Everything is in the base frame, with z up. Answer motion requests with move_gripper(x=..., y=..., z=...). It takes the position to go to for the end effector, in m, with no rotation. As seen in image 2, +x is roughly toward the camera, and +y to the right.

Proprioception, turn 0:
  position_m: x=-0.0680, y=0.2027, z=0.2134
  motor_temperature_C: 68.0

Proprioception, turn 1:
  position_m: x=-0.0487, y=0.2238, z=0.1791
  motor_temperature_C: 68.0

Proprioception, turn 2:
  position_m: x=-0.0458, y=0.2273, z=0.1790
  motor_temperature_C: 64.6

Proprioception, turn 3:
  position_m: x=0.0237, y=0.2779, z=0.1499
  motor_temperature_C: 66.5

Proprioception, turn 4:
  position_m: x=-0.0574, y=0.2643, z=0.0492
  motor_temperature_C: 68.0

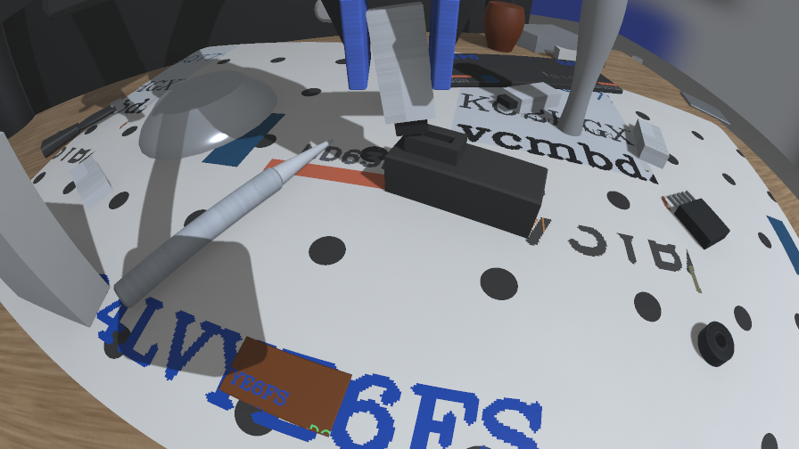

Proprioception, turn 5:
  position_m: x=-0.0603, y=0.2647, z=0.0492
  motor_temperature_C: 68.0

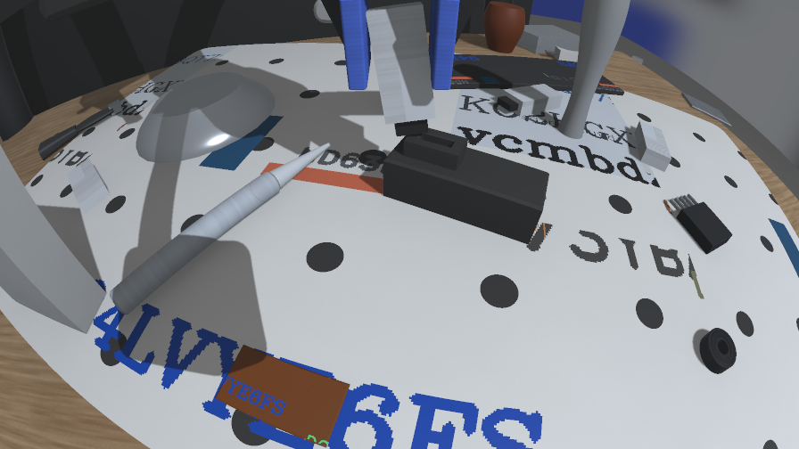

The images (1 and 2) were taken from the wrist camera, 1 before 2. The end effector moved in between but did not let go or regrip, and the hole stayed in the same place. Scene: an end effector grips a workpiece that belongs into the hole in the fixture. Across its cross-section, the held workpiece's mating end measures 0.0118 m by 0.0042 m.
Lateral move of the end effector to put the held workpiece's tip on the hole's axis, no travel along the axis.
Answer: move_gripper(x=-0.0580, y=0.2736, z=0.0492)
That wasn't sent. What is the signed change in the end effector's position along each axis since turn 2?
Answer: x=-0.0145, y=0.0374, z=-0.1298
